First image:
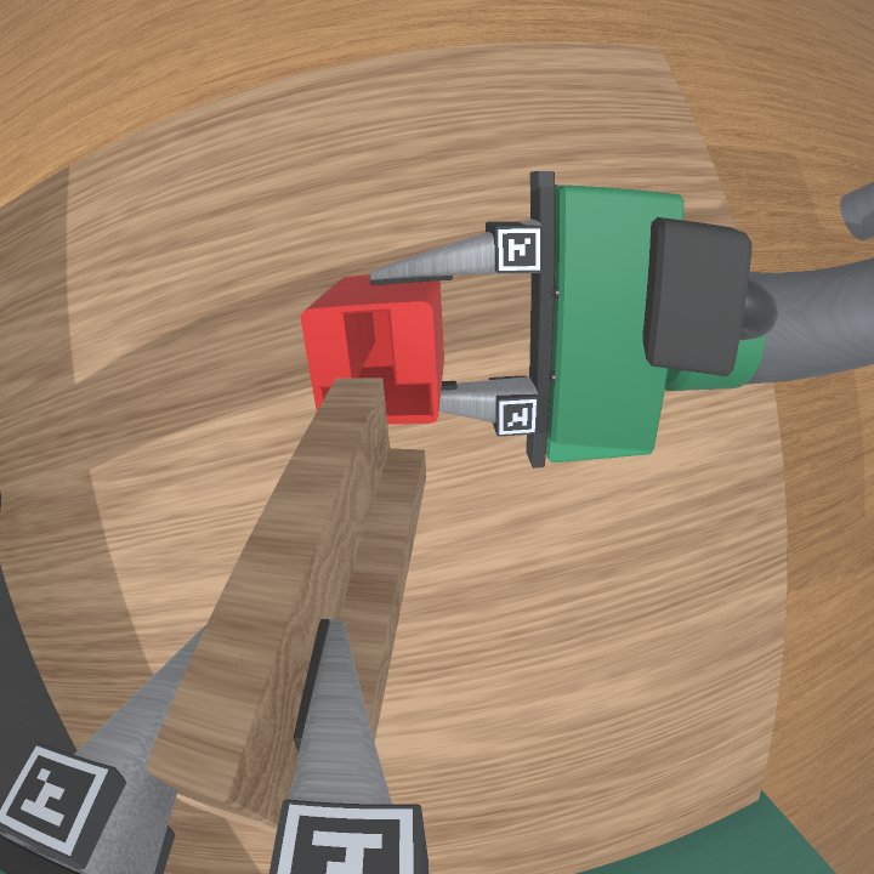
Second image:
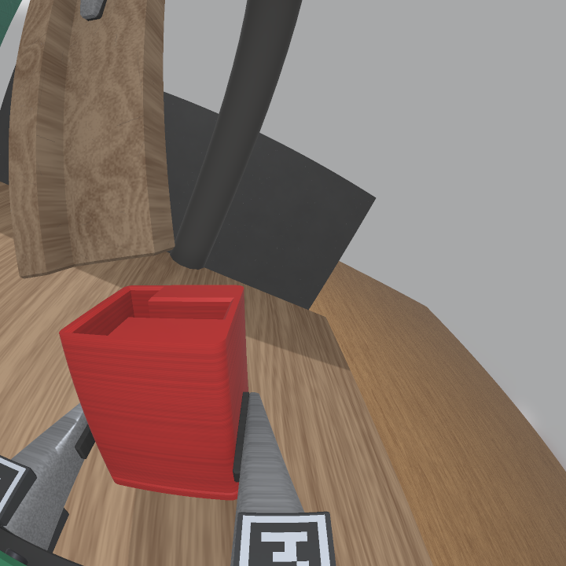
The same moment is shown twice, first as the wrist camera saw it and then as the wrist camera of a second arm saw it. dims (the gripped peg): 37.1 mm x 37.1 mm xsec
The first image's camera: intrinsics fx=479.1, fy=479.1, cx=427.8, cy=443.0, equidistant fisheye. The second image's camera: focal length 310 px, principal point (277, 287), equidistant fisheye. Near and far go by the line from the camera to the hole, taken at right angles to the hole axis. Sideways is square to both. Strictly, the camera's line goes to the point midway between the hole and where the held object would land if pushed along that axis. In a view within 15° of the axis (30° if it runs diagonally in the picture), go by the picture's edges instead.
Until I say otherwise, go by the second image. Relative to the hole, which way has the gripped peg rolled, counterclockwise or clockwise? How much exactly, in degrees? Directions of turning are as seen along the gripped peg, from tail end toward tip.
Clockwise, 2 degrees
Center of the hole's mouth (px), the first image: (370, 367)
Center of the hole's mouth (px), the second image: (160, 306)

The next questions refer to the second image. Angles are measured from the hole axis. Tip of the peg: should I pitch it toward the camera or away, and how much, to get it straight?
Away, 5°

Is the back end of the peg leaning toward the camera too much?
No
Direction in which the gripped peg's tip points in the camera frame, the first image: [0.12, -0.59, 0.80]
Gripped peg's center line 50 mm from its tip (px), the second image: (97, 93)
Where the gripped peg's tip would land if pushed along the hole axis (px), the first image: (373, 409)

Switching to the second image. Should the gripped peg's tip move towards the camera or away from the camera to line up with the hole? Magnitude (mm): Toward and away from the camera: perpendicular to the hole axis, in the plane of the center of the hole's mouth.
Towards, 7.8 mm

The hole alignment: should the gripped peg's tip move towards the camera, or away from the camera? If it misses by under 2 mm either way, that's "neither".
Towards
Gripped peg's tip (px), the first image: (366, 428)

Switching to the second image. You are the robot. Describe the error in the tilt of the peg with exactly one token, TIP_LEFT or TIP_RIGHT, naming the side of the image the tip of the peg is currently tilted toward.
TIP_RIGHT

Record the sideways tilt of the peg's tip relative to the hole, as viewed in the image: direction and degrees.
Right, 3°
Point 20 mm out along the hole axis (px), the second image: (153, 233)
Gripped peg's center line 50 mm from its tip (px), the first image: (321, 544)
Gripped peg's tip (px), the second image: (108, 260)
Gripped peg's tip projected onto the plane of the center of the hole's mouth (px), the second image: (114, 304)
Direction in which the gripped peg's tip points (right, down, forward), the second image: [0.09, 0.97, 0.22]

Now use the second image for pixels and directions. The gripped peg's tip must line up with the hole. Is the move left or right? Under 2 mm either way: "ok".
Right

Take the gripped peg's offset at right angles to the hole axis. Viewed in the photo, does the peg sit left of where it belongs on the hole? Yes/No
Yes
